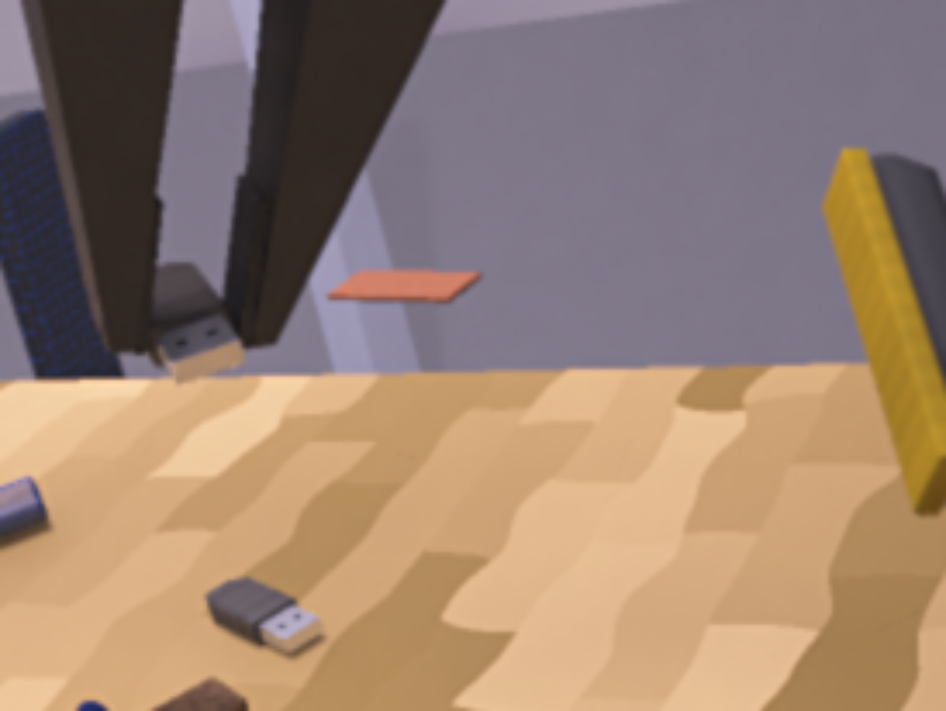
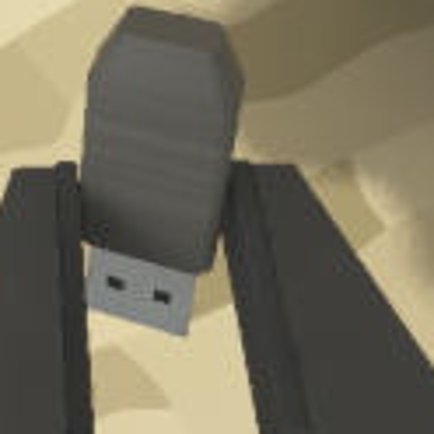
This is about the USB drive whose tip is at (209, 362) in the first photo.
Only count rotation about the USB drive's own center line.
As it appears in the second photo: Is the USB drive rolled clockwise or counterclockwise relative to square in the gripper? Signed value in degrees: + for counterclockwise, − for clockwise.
-19
